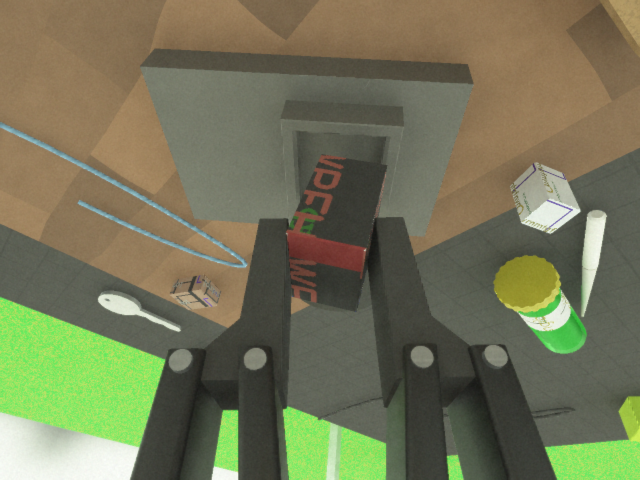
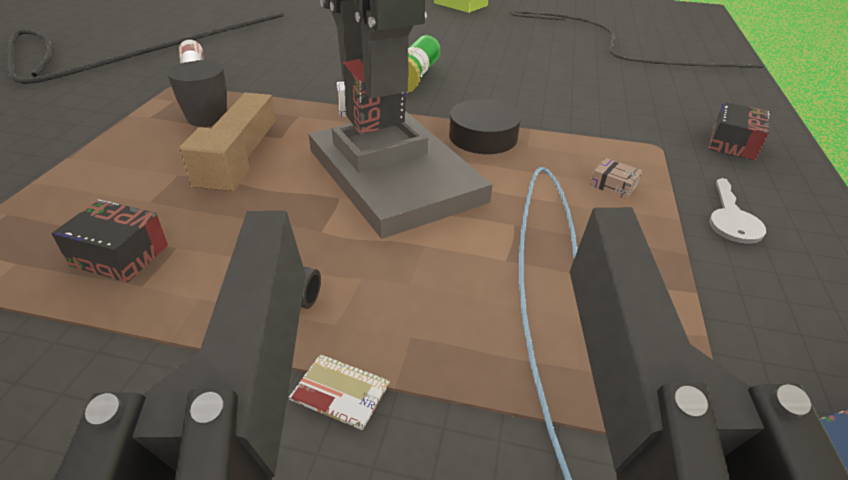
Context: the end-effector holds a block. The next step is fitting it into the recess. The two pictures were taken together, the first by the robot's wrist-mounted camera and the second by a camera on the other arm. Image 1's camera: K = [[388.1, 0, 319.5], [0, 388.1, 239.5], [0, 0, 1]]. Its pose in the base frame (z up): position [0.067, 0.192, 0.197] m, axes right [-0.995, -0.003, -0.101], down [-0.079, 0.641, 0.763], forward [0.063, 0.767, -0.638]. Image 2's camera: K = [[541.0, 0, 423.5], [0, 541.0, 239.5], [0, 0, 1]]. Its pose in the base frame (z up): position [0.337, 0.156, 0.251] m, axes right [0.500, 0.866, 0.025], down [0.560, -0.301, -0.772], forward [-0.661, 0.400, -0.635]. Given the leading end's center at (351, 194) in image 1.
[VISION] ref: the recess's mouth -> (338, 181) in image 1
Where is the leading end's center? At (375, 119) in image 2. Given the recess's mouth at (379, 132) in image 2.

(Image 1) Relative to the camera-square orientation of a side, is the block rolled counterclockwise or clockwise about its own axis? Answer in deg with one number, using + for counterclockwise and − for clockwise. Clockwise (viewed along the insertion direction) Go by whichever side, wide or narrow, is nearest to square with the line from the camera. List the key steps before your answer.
Across its leading end, its midline runs from (322, 189) to (380, 199)
Square to the camera, that would run from (323, 185) to (379, 203)
So it's rolled about 10° counterclockwise
=> 10
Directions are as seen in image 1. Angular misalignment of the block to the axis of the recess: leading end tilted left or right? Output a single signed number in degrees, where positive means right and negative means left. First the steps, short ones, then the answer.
Leading end at (351, 194)
30 mm back along its center line: (329, 260)
If it were straight, that would be at (345, 266)
The difference has a component of 17.1 px left
At about 3.47 px/mm, that's 17.1 / 3.47 = 4.9 mm
Its tail end leans asin(4.9 / 30) = 9° that way, so its leading end points right
=> 9
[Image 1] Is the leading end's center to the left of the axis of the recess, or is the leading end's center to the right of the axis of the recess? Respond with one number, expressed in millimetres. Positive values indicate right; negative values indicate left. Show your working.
Leading end at (351, 194), recess at (338, 181)
Gap along the axis ≈ 6.6 mm
Pushed straight in, it lands at (352, 181)
Its miss has a component of 13.6 px right
Scale that way ≈ 2.86 px/mm
Offset = 13.6 / 2.86 = 4.8 mm
=> 4.8
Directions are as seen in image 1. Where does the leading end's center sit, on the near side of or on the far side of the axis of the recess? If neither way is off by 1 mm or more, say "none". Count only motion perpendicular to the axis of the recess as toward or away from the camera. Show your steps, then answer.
Image 1: leading end at (351, 194), recess at (338, 181)
Image 2: leading end at (375, 119), recess at (379, 132)
Let g be the gap along the axis, d the offset away from image 1's camera, and s the offset to the right in image 1
s ≈ 4.7 mm
In image 1 it looks 4.0 mm out along the axis: 0.66 g + 0.75 d - 0.02 s = 4.0
In image 2 it looks -2.3 mm across the axis (right is positive): 0.91 d - 0.42 s = -2.3
Solving: g = 6.6 mm, d = -0.4 mm
=> none
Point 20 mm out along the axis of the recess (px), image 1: (334, 223)
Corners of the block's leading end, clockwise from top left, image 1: (323, 154), (385, 165), (375, 229), (322, 218)
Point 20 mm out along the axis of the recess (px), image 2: (378, 101)
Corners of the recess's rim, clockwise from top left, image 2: (341, 129), (395, 116), (417, 135), (361, 150)
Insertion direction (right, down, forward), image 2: [-0.02, 0.77, 0.63]
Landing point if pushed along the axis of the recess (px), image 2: (375, 129)
